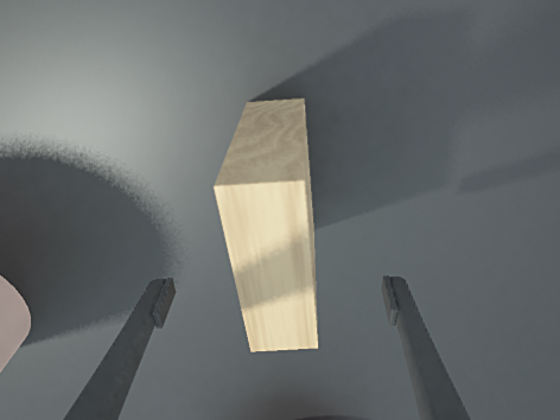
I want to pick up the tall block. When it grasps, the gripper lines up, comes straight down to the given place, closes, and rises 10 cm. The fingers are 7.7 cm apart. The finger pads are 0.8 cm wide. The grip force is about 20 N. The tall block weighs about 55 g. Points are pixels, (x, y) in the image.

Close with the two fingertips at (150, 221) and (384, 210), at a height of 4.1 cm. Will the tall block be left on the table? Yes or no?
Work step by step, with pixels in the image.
Way in: clear.
The fingers overlap it by 2.0 cm from their tips.
Width at the pads: 2.2 cm
Once gripped, the pads press on it head-on.
Weight: about 55 g
Center of mass: (279, 215), 0.8 cm horizontally from the middle of where it's gripped
The pads can hold that.
Answer: No
